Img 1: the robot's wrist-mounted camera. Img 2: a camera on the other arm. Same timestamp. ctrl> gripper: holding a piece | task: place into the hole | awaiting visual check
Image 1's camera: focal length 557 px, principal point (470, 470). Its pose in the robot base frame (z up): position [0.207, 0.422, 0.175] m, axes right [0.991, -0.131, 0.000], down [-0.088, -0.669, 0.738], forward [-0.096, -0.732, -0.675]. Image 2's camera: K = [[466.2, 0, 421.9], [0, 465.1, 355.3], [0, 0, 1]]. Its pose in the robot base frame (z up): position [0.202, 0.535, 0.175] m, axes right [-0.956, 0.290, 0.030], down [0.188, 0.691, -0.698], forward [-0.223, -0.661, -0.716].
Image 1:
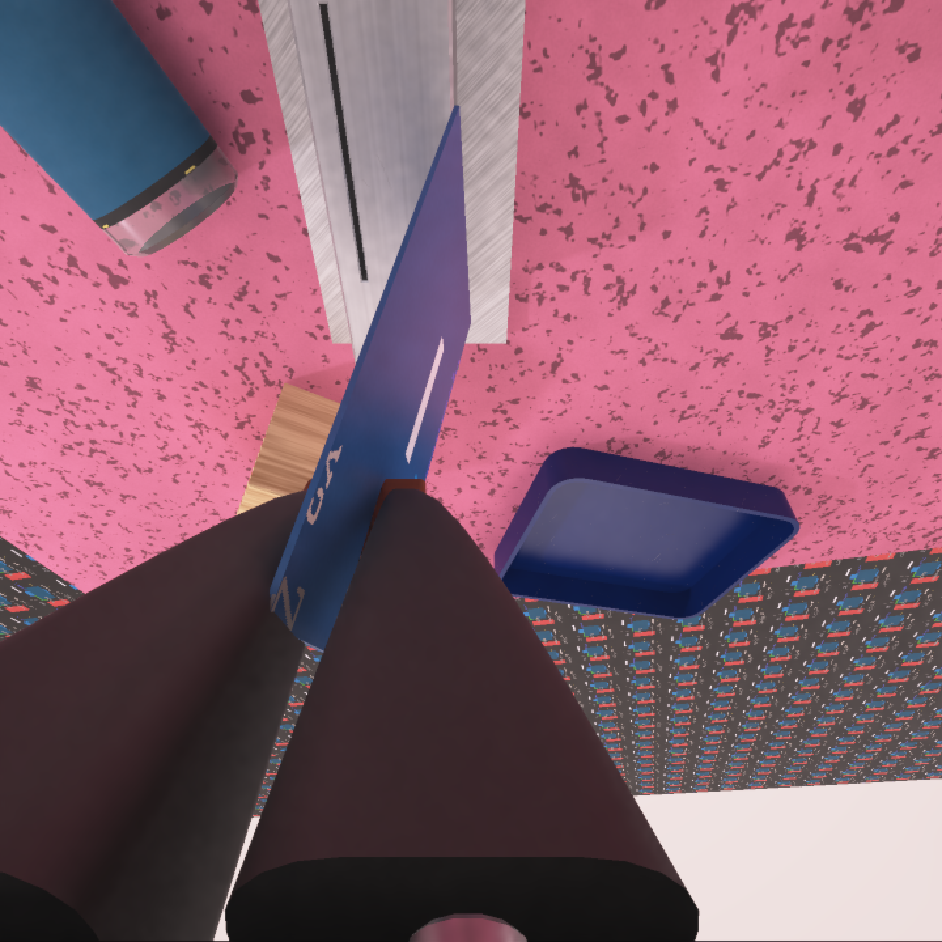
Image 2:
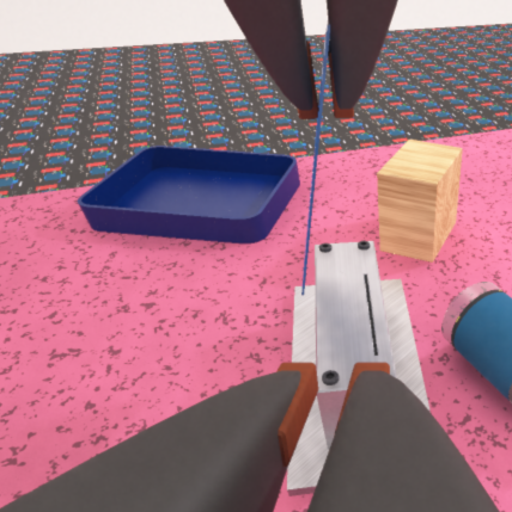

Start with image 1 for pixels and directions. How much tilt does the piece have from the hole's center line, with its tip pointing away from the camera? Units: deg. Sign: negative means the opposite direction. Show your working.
Tip at (464, 236)
50 mm back along its center line: (398, 443)
If it were straight, that would be at (462, 388)
The difference has a component of 81.8 px away from the camera
At about 4.67 px/mm, that's 81.8 / 4.67 = 17.5 mm
Its rear end leans asin(17.5 / 50) = 20° that way, so its tip points towards the camera
=> -20
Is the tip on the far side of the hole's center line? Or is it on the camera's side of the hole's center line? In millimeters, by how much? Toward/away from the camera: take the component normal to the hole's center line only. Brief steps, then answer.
Image 1: tip at (464, 236), hole at (347, 165)
Image 2: tip at (304, 272), hole at (370, 310)
Let g be the gap along the axis, d the offset away from image 1's camera, and s the offset to the right in image 1
s ≈ 26.9 mm
In image 1 it looks 0.1 mm out along the axis: 0.37 g + 0.9 d - 0.24 s = 0.1
In image 2 it looks 17.0 mm out along the axis: 0.76 g + 0.63 d + 0.15 s = 17.0
Solving: g = 16.7 mm, d = 0.4 mm
=> 0.4 mm to the far side
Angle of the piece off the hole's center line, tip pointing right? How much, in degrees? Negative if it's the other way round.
+8
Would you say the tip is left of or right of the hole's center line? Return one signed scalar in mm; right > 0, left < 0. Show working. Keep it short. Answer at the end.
Tip at (464, 236), hole at (347, 165)
Gap along the axis ≈ 16.4 mm
Pushed straight in, it lands at (465, 203)
Its miss has a component of 123.6 px right
Scale that way ≈ 4.59 px/mm
Offset = 123.6 / 4.59 = 26.9 mm
=> +26.9
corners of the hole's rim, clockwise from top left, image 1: (319, 11), (327, 11), (366, 277), (361, 277)
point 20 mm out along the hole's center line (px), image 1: (331, 203)
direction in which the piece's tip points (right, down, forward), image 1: [0.22, -0.89, 0.40]
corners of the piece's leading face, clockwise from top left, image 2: (304, 255), (306, 255), (304, 294), (301, 294)
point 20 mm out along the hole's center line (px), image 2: (367, 272)
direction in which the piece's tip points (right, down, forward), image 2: [-0.20, 0.88, 0.43]
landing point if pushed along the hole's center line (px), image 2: (309, 303)
